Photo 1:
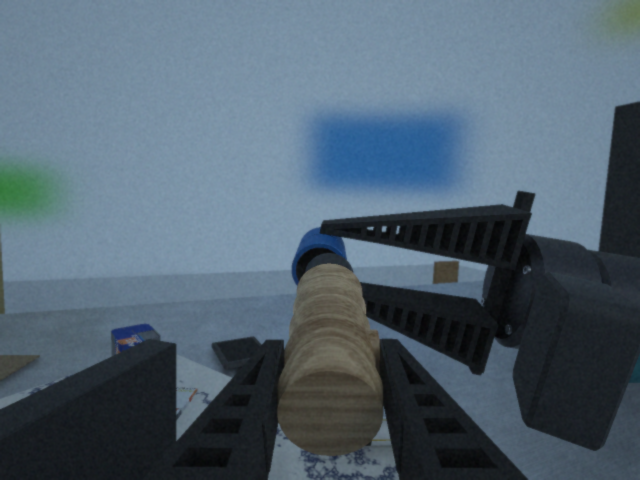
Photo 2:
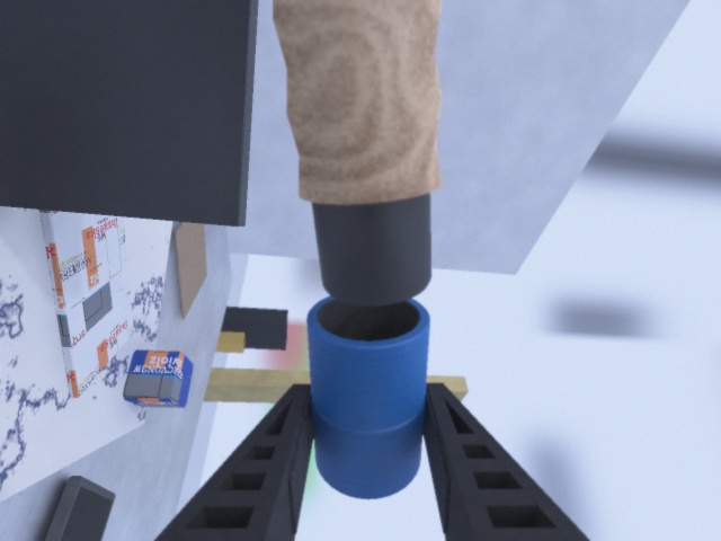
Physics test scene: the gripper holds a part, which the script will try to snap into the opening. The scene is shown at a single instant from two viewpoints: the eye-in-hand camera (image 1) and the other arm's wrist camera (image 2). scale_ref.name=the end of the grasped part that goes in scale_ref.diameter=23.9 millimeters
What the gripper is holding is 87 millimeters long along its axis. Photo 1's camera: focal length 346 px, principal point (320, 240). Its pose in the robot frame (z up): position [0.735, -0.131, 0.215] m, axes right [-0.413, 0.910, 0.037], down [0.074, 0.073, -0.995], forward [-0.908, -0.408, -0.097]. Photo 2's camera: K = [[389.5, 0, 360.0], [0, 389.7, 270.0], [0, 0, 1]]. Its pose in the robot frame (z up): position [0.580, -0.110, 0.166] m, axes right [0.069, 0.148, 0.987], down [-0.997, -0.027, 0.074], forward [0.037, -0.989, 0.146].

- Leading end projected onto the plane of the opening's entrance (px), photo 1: (329, 268)

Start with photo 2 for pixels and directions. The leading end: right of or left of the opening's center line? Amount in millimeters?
1.9 mm right

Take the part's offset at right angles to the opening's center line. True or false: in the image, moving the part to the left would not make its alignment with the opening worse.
True
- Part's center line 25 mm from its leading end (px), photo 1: (329, 298)
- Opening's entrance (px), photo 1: (319, 270)
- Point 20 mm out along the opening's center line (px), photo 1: (318, 284)
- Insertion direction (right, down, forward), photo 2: [0.00, 0.93, 0.37]
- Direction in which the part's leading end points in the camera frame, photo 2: [0.08, 0.92, 0.38]
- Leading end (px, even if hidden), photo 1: (329, 275)
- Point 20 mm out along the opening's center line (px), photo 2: (368, 233)

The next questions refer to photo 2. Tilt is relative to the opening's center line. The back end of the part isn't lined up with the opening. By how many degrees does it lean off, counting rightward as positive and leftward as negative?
-5°

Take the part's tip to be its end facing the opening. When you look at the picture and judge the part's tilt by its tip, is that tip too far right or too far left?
The tip is too far right.

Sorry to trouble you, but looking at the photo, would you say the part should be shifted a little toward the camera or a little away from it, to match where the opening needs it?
away
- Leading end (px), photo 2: (376, 281)
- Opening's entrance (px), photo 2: (368, 313)
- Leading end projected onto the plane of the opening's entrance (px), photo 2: (376, 323)

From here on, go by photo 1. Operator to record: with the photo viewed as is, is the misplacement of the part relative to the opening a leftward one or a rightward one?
Rightward

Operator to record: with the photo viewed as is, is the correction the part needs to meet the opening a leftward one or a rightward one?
Leftward
